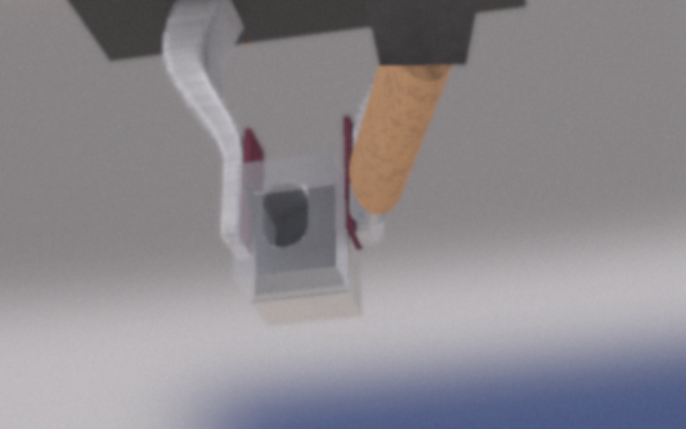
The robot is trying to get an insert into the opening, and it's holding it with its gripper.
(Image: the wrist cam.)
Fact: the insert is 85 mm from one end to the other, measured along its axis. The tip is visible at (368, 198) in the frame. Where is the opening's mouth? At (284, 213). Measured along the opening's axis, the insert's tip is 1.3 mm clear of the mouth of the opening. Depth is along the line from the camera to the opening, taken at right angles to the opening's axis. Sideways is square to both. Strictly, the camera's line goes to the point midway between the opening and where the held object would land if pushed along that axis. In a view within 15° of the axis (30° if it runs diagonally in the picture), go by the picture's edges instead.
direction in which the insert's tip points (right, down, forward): [-0.21, 0.53, 0.82]
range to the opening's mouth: 19.7 cm
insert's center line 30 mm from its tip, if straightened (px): (331, 108)
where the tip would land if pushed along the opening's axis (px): (369, 202)
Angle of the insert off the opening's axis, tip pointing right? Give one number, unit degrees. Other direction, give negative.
-18.7
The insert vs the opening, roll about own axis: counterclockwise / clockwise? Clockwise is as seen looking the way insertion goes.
clockwise
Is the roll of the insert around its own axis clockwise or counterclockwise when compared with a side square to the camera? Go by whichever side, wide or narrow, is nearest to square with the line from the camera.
counterclockwise
